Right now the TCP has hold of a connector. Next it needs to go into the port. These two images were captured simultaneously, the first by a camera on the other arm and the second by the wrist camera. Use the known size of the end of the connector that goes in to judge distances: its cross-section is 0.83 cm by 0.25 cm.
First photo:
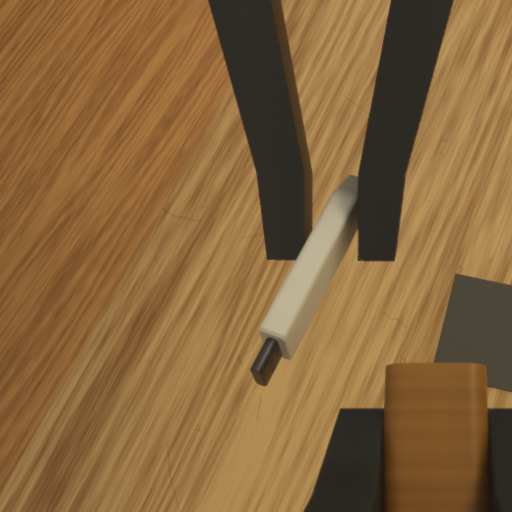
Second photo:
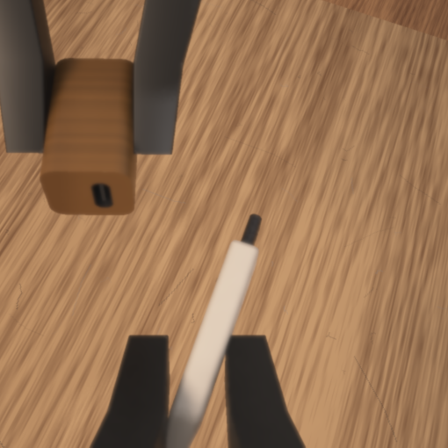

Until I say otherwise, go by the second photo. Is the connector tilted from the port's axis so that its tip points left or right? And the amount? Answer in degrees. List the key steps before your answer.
Tip at (255, 221)
30 mm back along its center line: (205, 361)
If it were straight, that would be at (263, 367)
The difference has a component of 55.4 px left
At about 5.39 px/mm, that's 55.4 / 5.39 = 10.3 mm
Its tail end leans asin(10.3 / 30) = 20° that way, so its tip points right
Final answer: Right, 20 degrees
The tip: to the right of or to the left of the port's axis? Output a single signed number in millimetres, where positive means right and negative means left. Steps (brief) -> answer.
Tip at (255, 221), port at (102, 195)
Gap along the axis ≈ 0.9 mm
Pushed straight in, it lands at (255, 217)
Its miss has a component of 152.9 px right
Scale that way ≈ 4.99 px/mm
Offset = 152.9 / 4.99 = 30.6 mm
Final answer: 30.6
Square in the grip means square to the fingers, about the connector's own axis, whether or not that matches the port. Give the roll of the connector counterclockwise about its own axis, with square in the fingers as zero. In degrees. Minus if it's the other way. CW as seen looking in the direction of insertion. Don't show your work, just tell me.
1
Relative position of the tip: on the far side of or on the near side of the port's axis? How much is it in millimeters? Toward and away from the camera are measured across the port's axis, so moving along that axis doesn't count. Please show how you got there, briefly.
The second photo: tip at (255, 221), port at (102, 195)
The first photo: tip at (258, 378), port at (421, 374)
Let g be the gap along the axis, d the offset away from the second photo's camera, and s the offset to the right in the second photo
s ≈ 30.6 mm
In the second photo it looks 2.6 mm out along the axis: 0.87 g + 0.49 d - 0.07 s = 2.6
In the first photo it looks -1.0 mm out along the axis: 0.98 g - 0.21 d = -1.0
Solving: g = 0.8 mm, d = 8.3 mm
Final answer: Far side, 8.3 mm
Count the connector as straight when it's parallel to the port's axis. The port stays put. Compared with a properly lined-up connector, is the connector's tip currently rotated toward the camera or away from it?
The tip is rotated 9° toward the camera.
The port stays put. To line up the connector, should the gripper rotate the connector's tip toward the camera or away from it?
Rotate the tip 9° away from the camera.
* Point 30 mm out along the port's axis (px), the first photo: (422, 219)
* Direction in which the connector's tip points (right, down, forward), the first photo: [-0.34, 0.79, -0.50]
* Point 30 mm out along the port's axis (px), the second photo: (89, 347)
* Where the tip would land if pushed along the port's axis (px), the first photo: (257, 383)
